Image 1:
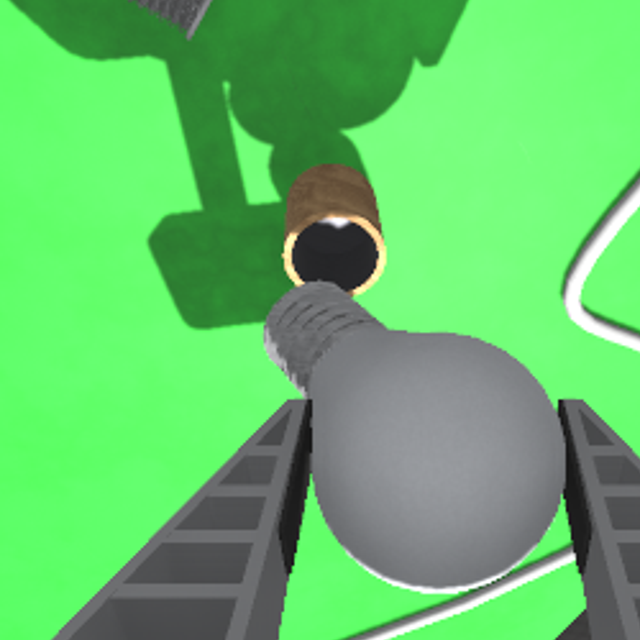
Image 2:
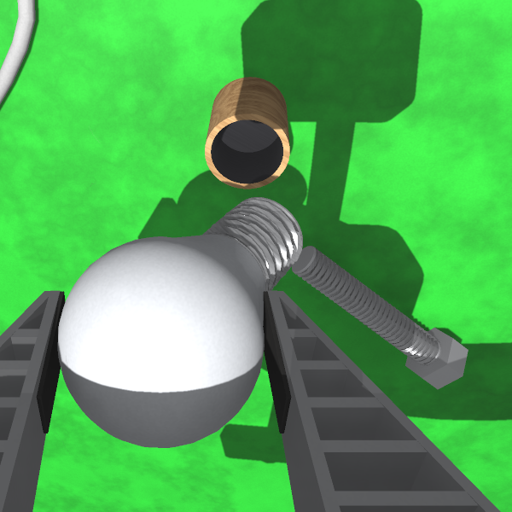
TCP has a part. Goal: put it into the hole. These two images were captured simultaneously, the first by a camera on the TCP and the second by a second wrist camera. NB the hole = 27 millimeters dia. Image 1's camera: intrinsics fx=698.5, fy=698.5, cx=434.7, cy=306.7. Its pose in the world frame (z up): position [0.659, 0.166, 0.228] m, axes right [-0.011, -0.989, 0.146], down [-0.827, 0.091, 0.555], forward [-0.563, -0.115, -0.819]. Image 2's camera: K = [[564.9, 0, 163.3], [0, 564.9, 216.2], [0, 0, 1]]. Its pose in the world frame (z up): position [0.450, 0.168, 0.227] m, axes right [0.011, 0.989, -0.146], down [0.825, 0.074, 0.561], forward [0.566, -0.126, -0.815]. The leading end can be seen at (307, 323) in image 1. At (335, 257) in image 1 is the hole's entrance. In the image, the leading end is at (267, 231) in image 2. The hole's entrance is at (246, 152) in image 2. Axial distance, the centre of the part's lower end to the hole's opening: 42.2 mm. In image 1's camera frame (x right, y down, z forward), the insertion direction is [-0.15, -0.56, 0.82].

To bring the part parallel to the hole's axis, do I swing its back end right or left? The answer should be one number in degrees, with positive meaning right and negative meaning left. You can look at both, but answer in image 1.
-27.7

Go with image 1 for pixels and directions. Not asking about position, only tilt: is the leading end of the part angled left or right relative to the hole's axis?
Left

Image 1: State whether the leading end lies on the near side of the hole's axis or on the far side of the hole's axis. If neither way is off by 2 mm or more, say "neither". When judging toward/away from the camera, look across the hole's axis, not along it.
Near side

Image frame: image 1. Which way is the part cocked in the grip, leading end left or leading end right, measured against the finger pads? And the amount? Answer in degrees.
36.1° left
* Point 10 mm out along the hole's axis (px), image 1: (336, 273)
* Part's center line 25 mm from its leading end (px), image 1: (357, 374)
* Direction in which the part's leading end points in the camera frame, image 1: [-0.59, -0.46, 0.66]
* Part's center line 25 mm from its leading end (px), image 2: (226, 272)
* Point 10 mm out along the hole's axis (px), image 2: (246, 165)
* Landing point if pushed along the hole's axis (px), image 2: (266, 166)
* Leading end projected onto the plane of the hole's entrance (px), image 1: (307, 244)
